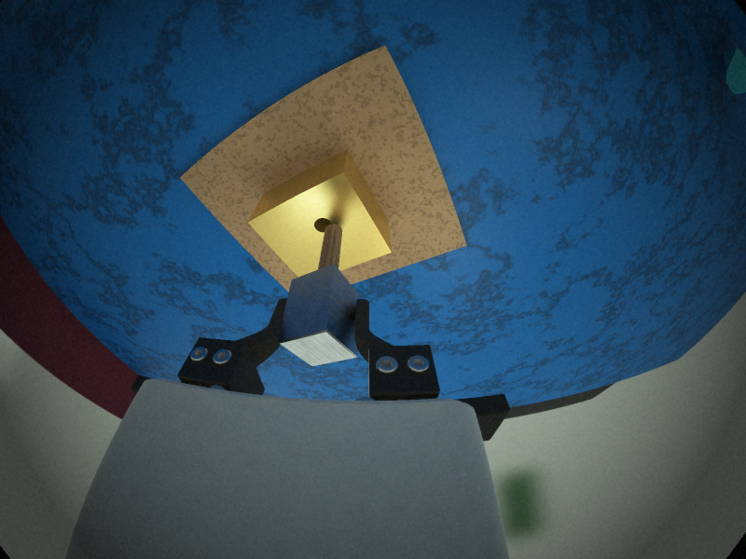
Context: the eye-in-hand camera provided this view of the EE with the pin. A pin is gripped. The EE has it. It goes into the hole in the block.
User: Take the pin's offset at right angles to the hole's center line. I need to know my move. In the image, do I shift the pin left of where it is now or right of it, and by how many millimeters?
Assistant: Left of it, 5.8 mm

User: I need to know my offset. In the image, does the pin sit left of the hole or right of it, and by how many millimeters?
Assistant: Right of it, 5.8 mm

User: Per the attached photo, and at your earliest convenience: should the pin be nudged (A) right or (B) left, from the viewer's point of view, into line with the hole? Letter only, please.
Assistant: B
